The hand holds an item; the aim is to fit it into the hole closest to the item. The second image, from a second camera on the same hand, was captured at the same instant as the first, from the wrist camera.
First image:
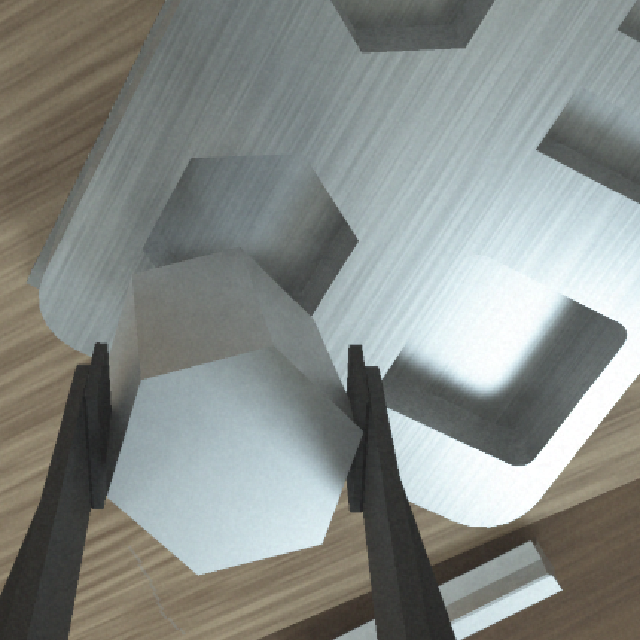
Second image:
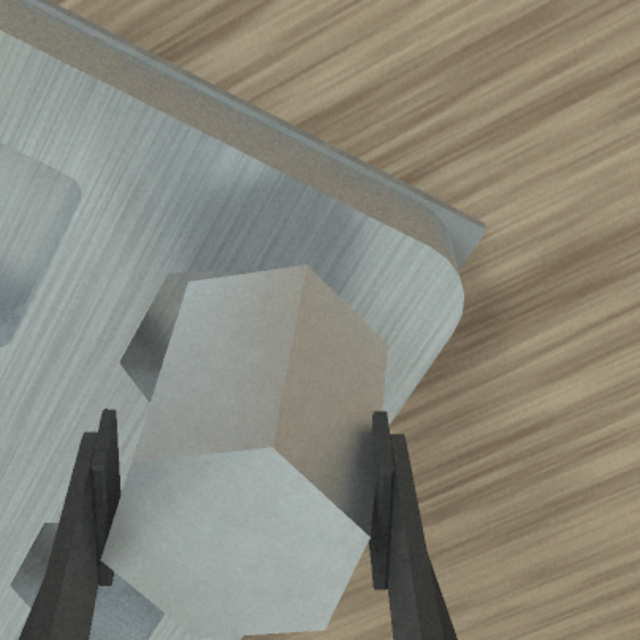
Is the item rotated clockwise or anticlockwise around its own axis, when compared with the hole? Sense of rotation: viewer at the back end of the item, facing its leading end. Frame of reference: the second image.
anticlockwise
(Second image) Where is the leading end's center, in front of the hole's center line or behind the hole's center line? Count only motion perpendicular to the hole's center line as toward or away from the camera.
in front
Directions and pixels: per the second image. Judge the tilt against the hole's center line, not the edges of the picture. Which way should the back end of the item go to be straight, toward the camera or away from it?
Toward the camera, by 6°.
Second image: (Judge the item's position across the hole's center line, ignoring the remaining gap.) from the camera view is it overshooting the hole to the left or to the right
to the right
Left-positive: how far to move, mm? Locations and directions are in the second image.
6.8 mm
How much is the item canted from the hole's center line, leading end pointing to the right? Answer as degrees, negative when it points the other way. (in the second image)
6
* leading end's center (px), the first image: (208, 346)
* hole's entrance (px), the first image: (249, 244)
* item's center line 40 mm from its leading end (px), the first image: (231, 448)
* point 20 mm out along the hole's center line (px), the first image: (250, 292)
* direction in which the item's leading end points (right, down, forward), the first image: [-0.06, -0.38, 0.92]
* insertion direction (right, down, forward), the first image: [0.04, -0.48, 0.88]
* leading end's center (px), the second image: (271, 360)
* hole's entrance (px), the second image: (230, 360)
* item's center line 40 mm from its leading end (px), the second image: (236, 524)
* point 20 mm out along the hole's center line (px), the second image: (225, 418)
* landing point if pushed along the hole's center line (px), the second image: (272, 305)
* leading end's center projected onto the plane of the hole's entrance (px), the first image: (210, 297)
